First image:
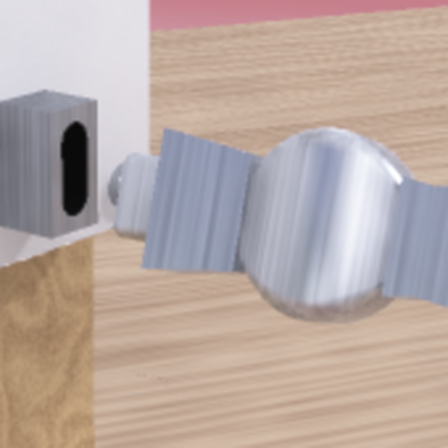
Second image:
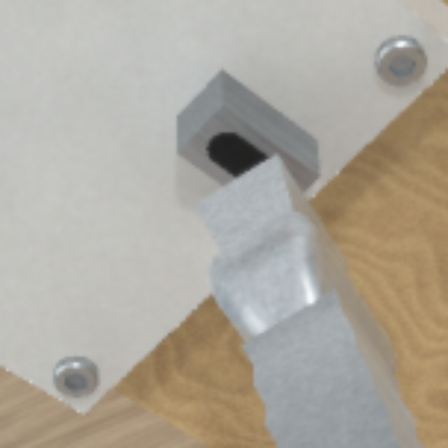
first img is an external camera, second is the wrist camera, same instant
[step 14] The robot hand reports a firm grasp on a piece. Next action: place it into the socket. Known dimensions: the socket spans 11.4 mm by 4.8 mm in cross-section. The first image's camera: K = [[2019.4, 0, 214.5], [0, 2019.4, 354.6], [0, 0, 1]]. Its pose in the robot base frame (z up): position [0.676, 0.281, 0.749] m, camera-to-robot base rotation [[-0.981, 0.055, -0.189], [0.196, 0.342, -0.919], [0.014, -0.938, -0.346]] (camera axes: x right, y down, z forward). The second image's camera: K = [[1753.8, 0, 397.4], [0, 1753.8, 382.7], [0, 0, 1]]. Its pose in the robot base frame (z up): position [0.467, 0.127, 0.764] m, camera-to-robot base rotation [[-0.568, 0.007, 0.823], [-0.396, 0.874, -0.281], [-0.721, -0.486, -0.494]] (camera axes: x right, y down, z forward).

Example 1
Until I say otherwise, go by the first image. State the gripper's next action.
Tilt the piece's back end 3° down in the image and 11° toward the camera, pivoting on its leading end. Roll it 19° counterclockwise, as seen from its back end. Shift the piece 2 mm up in the image and 1 mm toward the camera. Then slide it straight in.
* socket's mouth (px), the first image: (74, 169)
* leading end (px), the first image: (124, 194)
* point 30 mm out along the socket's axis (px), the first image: (285, 215)
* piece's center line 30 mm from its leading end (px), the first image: (367, 233)
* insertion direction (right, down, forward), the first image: [-0.80, -0.22, 0.56]
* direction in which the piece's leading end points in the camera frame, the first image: [-0.90, -0.17, 0.39]
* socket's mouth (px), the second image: (249, 165)
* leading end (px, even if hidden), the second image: (262, 208)
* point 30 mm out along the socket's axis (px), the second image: (255, 322)
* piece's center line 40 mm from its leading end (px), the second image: (331, 391)
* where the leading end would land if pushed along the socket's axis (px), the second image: (260, 172)
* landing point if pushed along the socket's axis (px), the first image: (75, 183)
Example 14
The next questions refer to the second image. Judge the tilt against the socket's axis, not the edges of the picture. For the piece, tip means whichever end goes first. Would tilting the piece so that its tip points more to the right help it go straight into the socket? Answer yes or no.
yes
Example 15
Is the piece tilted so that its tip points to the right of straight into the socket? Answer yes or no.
no
